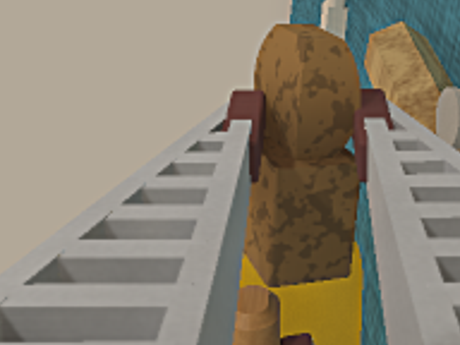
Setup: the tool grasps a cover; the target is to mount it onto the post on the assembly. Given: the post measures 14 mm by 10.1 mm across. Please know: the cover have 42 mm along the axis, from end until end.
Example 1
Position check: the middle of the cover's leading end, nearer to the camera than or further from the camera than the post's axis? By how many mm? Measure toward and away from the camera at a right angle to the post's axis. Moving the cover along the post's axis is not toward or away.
2.2 mm further
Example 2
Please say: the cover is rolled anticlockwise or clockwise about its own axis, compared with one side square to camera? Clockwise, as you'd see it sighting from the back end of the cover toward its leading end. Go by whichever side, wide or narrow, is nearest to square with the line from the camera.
Anticlockwise
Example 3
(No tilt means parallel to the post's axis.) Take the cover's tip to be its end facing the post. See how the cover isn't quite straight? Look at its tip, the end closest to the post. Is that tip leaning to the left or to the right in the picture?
Left
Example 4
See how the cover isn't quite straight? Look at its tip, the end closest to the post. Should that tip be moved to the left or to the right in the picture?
Right
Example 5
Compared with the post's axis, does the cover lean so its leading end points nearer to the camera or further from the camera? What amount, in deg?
1° further
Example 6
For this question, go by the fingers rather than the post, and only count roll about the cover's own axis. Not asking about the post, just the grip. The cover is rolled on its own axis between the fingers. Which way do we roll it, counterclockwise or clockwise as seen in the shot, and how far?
Clockwise, 23°
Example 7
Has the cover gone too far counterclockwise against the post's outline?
Yes
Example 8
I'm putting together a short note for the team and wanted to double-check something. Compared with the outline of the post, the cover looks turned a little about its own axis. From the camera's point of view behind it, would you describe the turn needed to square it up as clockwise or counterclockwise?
Clockwise
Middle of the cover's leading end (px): x=289, y=256
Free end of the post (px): x=251, y=298
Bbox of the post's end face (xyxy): [234, 285, 268, 313]
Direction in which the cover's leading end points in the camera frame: [-0.08, 0.96, 0.26]
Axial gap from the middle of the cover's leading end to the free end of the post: 7.1 mm
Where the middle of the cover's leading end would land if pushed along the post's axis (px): x=290, y=291
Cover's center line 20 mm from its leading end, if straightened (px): x=287, y=151
